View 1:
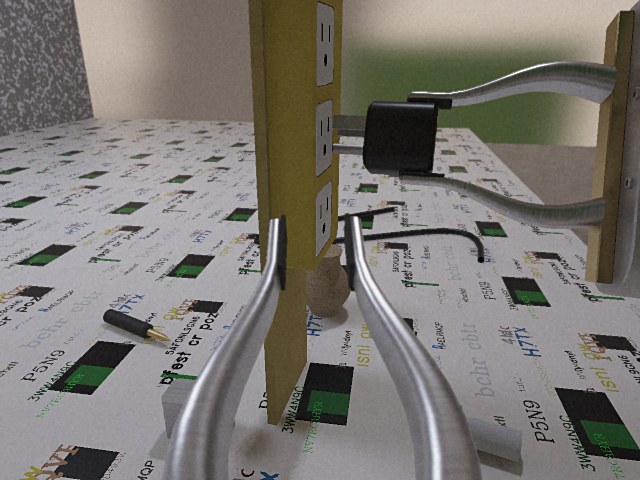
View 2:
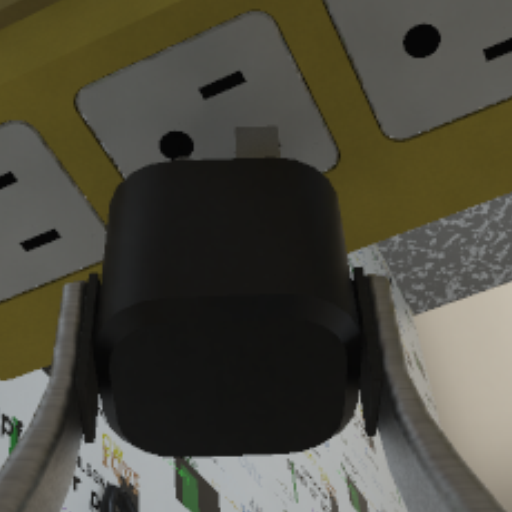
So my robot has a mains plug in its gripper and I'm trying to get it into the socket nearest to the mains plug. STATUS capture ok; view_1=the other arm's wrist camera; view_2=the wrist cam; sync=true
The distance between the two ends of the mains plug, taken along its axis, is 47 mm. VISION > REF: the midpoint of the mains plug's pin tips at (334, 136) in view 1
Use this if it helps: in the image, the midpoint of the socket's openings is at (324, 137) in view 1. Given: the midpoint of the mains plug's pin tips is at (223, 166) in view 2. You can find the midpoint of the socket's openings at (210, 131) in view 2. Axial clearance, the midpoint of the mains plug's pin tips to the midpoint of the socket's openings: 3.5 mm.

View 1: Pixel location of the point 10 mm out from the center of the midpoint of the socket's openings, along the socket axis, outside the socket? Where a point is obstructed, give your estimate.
(345, 138)
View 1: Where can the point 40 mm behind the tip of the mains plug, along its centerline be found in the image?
(419, 140)
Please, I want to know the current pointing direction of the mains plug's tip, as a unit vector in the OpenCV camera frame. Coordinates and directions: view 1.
[-0.97, -0.10, 0.24]
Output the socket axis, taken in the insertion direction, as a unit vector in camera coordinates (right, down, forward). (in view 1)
[-0.97, -0.10, 0.24]
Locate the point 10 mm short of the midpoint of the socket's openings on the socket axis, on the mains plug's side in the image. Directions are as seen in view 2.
(210, 168)
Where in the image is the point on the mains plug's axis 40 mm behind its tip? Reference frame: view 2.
(228, 350)
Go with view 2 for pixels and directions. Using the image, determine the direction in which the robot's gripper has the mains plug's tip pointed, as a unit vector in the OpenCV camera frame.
[-0.03, -0.68, 0.73]
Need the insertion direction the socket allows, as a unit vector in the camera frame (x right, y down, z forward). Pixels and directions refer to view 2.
[-0.03, -0.68, 0.73]
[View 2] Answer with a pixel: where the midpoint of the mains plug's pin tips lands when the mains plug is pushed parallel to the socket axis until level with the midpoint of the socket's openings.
(223, 153)
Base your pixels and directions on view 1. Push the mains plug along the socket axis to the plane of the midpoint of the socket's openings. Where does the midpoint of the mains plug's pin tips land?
(327, 136)
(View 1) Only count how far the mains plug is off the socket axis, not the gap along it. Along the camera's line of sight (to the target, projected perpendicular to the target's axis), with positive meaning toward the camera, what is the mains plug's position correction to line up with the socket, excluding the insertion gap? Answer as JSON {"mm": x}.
{"mm": 4.4}
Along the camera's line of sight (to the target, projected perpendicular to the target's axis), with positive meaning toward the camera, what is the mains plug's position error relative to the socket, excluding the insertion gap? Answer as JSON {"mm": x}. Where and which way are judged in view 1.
{"mm": -4.4}
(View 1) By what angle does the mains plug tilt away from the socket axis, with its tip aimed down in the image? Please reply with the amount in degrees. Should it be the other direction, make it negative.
0
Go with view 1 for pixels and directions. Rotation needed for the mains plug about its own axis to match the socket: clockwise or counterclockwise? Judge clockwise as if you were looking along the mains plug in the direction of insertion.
counterclockwise
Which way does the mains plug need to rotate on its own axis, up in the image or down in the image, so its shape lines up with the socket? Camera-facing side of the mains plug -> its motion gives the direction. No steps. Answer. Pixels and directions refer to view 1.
down
